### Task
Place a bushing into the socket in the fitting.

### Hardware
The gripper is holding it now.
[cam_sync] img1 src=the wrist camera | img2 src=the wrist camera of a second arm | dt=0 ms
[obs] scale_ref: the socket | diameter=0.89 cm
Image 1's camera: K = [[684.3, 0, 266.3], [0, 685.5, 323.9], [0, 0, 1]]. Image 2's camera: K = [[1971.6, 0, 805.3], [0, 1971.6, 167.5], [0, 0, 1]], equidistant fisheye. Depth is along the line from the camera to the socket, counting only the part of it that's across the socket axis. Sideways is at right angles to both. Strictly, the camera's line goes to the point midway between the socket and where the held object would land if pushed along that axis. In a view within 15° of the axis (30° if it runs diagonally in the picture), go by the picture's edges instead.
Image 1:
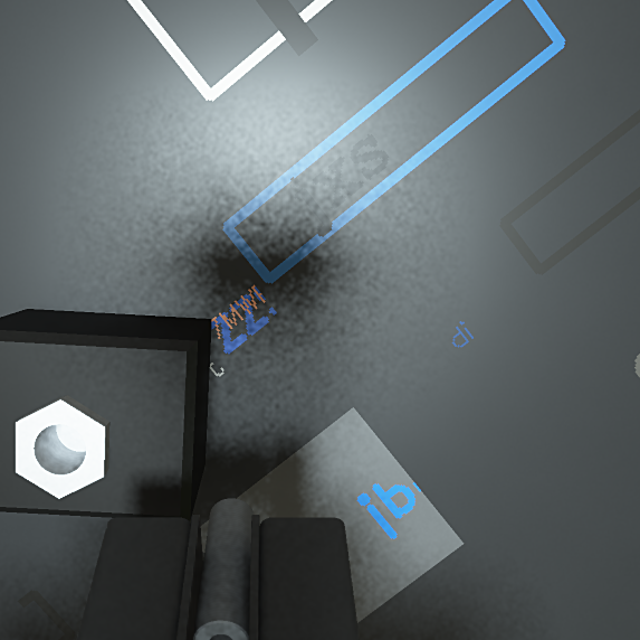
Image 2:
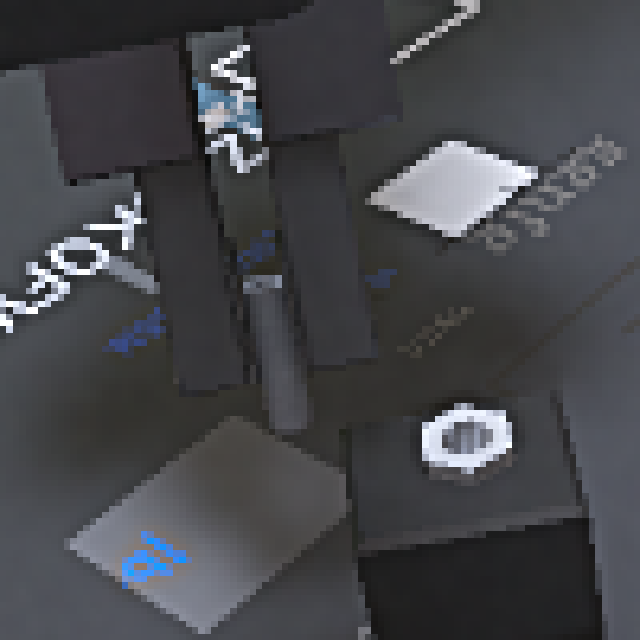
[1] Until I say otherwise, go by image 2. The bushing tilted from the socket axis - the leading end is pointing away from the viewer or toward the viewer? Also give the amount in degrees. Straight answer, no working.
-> toward, 14°
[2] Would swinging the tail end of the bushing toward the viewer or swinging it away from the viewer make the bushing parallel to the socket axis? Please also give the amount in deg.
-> toward, 14°
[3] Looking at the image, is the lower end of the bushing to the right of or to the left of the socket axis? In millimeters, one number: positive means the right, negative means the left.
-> -29.2
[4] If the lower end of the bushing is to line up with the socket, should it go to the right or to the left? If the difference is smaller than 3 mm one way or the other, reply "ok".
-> right
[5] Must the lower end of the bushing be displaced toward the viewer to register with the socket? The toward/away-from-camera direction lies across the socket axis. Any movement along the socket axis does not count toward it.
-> yes
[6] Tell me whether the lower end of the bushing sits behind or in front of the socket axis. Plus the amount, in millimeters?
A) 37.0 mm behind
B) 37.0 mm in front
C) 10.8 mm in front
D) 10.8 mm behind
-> D
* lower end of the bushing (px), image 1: (232, 517)
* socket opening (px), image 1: (59, 449)
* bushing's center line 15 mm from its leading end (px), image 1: (226, 581)
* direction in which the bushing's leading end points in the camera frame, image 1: [0.01, -0.37, 0.93]
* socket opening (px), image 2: (465, 437)
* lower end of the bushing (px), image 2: (291, 421)
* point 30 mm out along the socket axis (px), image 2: (442, 298)
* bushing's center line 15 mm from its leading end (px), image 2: (275, 344)
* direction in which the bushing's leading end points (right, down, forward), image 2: [0.09, 0.93, 0.35]
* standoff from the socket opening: 2.1 mm
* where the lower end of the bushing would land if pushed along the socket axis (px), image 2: (293, 430)
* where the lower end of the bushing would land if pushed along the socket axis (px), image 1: (232, 512)
